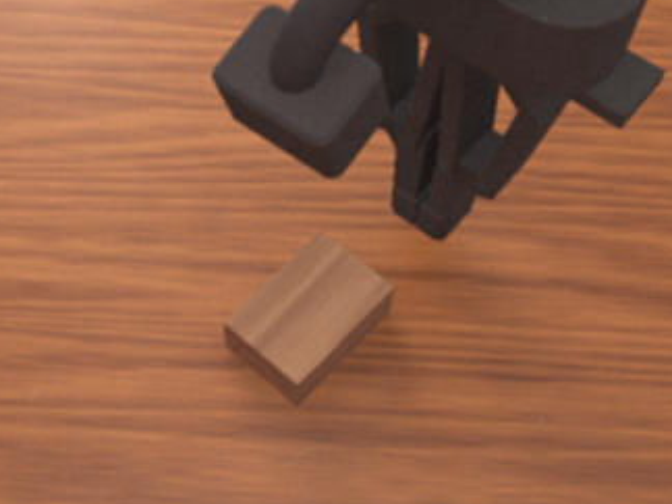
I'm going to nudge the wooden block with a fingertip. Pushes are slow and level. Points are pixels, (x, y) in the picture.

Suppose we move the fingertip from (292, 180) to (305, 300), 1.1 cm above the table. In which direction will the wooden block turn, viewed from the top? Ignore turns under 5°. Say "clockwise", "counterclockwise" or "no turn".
clockwise
